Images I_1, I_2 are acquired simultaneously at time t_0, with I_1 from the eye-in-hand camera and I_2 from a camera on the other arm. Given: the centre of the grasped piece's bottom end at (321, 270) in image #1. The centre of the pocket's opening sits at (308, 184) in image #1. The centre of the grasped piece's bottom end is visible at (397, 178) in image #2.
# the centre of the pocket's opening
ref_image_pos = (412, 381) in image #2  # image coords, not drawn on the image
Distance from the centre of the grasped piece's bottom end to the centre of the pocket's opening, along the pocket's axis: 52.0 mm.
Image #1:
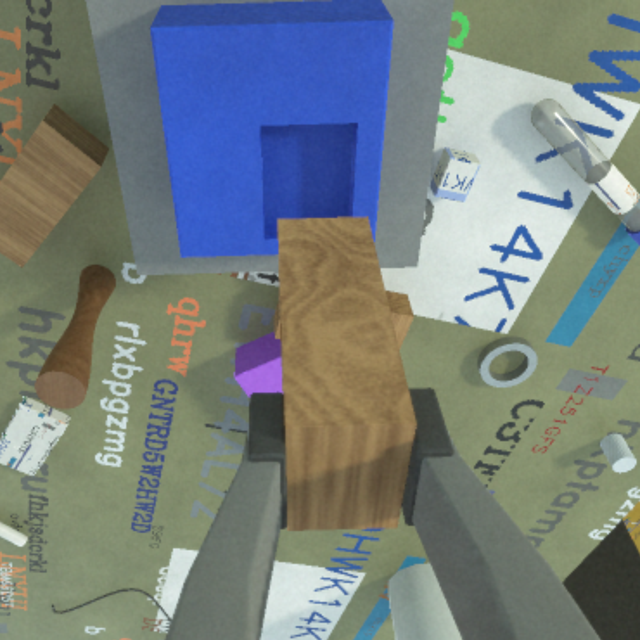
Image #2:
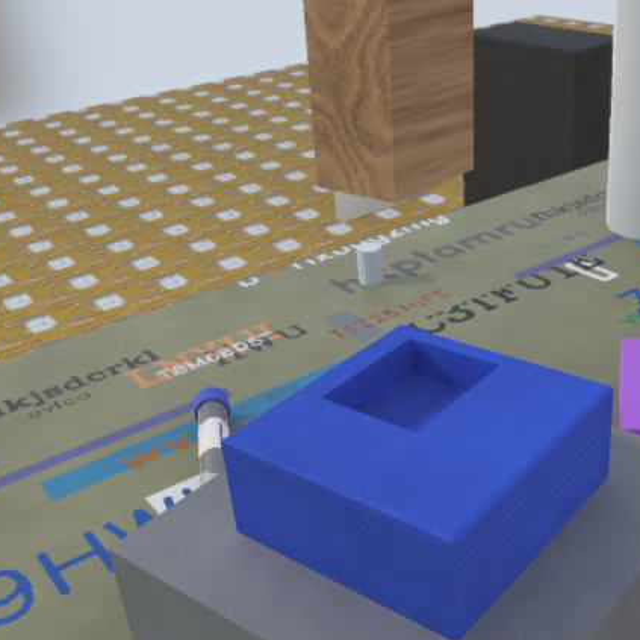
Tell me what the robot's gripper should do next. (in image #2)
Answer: It's lined up and straight, so guide it straight in.
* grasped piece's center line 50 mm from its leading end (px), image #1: (337, 409)
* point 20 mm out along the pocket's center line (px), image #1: (311, 213)
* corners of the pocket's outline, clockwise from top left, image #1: (259, 125), (357, 122), (351, 236), (264, 239)
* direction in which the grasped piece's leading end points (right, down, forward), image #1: [-0.02, -0.71, 0.71]
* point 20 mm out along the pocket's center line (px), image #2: (407, 308)
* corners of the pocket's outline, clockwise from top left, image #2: (320, 397), (409, 338), (500, 365), (414, 432)
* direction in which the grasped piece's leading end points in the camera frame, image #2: [0.03, 0.89, 0.46]
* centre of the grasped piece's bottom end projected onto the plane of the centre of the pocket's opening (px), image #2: (409, 381)
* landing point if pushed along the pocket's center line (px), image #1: (310, 183)

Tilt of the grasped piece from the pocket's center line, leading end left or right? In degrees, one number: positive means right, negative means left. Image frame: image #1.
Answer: 0
